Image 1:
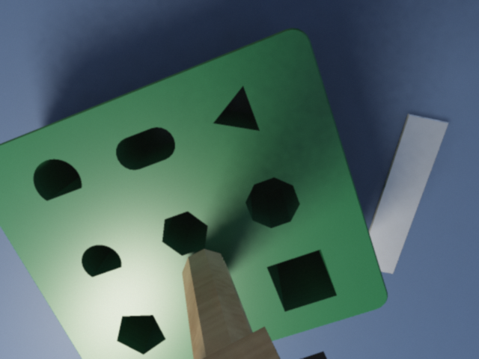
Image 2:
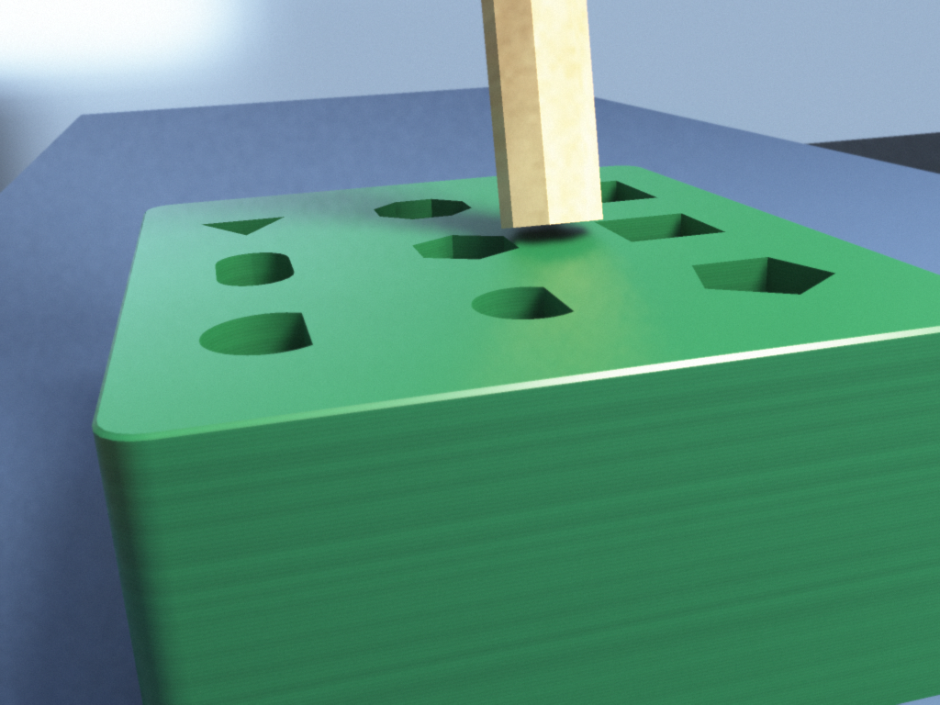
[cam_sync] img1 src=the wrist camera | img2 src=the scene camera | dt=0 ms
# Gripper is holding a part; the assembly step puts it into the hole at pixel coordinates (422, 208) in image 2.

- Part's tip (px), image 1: [205, 270]
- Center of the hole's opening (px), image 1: [272, 203]
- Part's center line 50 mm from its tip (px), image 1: [223, 342]
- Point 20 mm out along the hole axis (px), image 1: [276, 223]
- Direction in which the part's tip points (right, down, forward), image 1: [-0.20, -0.23, 0.95]
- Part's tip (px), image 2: [551, 223]
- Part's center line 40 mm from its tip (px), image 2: [534, 14]
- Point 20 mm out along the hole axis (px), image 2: [416, 118]
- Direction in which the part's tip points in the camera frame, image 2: [0.09, 0.99, 0.12]
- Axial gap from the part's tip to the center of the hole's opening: 2.2 mm
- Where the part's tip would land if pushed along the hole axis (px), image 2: [551, 235]
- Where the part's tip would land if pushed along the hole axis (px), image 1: [205, 267]
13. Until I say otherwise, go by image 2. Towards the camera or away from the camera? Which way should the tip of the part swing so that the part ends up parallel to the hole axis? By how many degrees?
Away, 12°
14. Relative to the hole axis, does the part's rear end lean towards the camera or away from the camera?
Away
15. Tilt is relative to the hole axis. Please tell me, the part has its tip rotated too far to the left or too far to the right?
Too far to the right.
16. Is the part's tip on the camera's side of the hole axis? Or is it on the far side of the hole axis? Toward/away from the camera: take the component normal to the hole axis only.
Camera's side
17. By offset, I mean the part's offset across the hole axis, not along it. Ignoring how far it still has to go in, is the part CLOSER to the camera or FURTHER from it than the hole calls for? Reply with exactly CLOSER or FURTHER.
CLOSER
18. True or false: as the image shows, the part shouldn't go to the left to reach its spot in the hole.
False
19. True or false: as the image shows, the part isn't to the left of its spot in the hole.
True
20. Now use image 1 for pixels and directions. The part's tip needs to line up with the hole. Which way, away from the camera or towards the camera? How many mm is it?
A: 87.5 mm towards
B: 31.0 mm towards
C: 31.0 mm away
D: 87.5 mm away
B
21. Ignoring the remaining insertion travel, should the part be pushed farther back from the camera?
No.
